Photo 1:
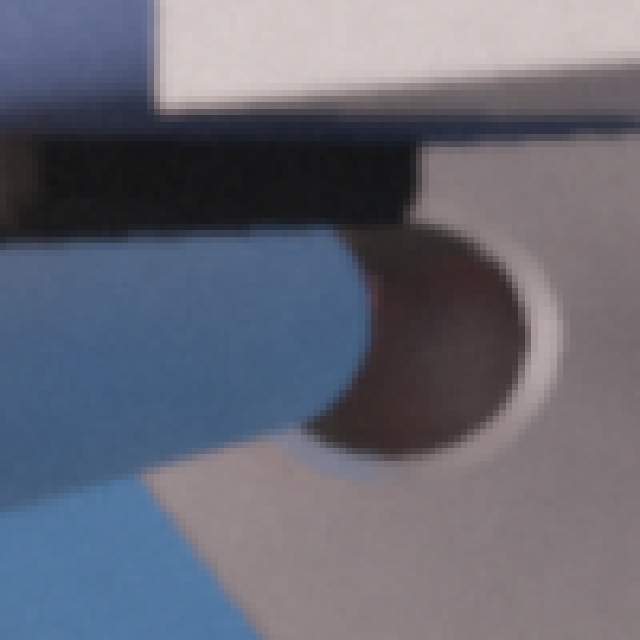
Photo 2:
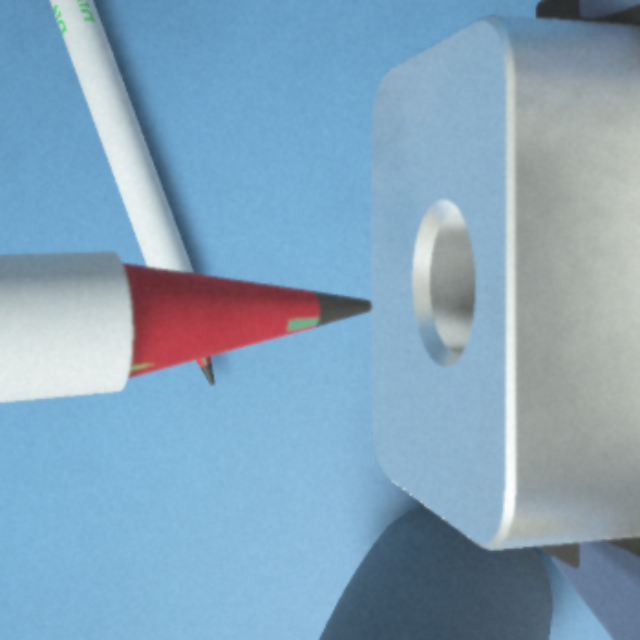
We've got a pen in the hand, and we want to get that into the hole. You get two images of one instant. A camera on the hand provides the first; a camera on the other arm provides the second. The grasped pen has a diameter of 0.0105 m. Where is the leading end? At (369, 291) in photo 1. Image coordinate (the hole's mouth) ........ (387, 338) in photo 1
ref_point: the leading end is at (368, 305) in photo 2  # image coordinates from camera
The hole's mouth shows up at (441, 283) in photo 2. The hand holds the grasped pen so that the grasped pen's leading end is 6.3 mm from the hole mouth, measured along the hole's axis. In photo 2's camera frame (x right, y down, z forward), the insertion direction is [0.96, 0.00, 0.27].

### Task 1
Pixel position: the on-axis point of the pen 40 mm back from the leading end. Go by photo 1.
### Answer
(94, 345)
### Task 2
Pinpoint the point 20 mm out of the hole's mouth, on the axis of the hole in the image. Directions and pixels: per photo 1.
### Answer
(357, 325)
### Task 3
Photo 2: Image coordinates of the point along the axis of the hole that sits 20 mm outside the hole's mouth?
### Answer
(210, 285)
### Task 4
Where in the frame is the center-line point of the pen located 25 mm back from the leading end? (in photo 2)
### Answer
(71, 323)
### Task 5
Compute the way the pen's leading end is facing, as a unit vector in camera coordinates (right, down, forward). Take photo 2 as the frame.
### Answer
[0.89, -0.03, 0.45]
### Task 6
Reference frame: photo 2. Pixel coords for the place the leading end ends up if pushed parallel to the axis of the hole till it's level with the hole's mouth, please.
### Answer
(437, 304)
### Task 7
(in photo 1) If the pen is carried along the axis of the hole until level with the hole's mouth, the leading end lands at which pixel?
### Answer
(379, 296)
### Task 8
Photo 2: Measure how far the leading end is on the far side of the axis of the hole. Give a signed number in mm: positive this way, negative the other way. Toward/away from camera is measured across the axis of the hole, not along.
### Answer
1.0
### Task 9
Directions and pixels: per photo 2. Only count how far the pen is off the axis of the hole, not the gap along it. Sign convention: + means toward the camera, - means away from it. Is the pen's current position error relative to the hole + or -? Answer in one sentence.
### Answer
The error is -.
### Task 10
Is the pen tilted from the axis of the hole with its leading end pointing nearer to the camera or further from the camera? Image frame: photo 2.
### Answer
further
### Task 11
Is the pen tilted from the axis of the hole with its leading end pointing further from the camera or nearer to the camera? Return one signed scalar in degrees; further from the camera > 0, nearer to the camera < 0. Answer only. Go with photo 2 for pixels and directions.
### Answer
11
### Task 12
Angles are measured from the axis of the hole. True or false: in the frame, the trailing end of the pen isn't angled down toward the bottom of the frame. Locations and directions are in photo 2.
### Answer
False
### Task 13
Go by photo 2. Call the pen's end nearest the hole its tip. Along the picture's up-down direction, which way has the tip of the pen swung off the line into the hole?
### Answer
Upward
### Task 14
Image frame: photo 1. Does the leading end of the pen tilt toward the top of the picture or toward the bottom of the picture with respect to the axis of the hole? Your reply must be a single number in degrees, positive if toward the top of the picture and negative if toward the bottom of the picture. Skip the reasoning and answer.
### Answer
5
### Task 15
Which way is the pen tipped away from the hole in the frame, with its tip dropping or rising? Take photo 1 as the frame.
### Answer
rising
